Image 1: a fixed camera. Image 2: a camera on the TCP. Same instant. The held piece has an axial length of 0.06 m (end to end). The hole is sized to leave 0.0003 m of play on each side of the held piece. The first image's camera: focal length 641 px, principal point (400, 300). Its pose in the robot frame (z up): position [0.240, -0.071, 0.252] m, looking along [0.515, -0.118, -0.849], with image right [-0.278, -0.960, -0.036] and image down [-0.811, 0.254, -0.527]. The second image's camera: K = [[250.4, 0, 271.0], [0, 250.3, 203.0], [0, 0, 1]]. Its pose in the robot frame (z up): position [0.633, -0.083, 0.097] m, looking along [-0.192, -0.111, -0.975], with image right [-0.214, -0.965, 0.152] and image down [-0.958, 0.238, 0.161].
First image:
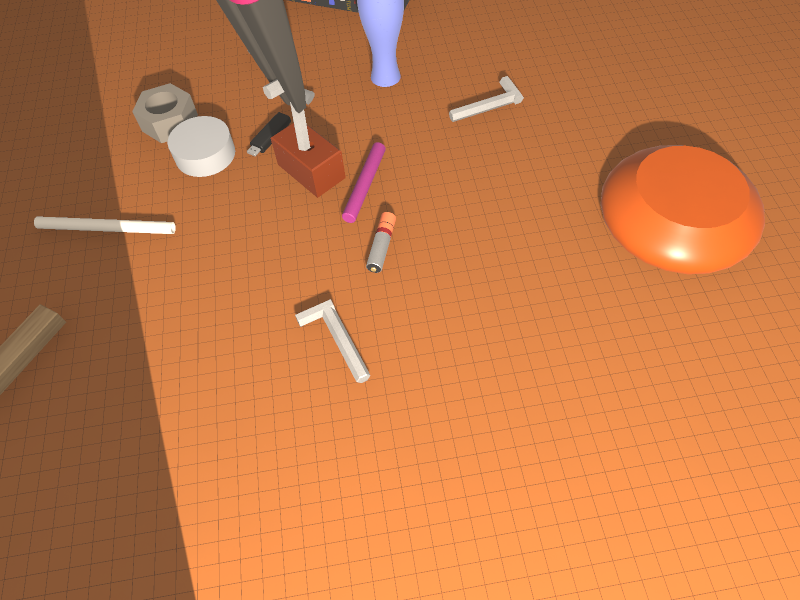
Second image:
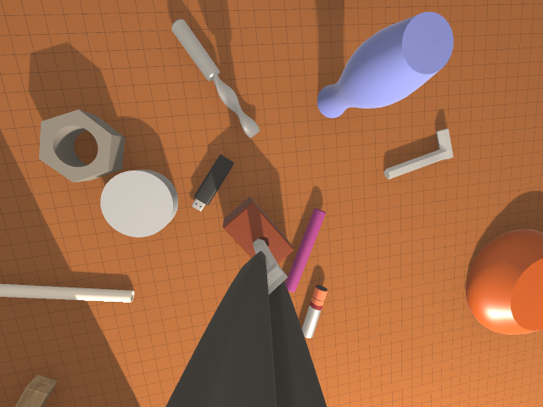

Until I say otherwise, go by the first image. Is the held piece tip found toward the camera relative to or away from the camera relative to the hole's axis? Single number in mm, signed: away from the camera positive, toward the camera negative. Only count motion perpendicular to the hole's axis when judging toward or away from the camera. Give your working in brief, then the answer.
The first image: tip at (304, 147), hole at (308, 146)
The second image: tip at (259, 244), hole at (262, 242)
Let g be the gap along the axis, d the offset away from the first image's camera, and s the offset to the right in the first image
s ≈ -2.7 mm
In the first image it looks -0.2 mm out along the axis: 0.72 g + 0.69 d = -0.2
In the second image it looks 0.3 mm out along the axis: 0.33 g - 0.93 d + 0.16 s = 0.3
Solving: g = 0.4 mm, d = -0.7 mm
Answer: -0.7

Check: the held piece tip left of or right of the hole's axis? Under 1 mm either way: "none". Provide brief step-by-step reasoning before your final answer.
Tip at (304, 147), hole at (308, 146)
Gap along the axis ≈ 0.4 mm
Pushed straight in, it lands at (304, 147)
Its miss has a component of 3.9 px left
Scale that way ≈ 1.44 px/mm
Offset = 3.9 / 1.44 = 2.7 mm
Answer: left

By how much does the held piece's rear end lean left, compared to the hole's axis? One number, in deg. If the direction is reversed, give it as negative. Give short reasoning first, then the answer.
Tip at (304, 147)
20 mm back along its center line: (300, 124)
If it were straight, that would be at (299, 125)
The difference has a component of 1.0 px right
At about 1.5 px/mm, that's 1.0 / 1.5 = 0.7 mm
Its rear end leans asin(0.7 / 20) = 2° that way, so its tip points left
Answer: -2
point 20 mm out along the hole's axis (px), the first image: (303, 124)
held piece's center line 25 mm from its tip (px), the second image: (264, 256)
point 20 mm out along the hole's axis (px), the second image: (266, 253)
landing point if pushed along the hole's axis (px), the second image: (258, 244)

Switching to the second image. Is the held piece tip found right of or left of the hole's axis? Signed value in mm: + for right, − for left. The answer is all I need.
-2.8
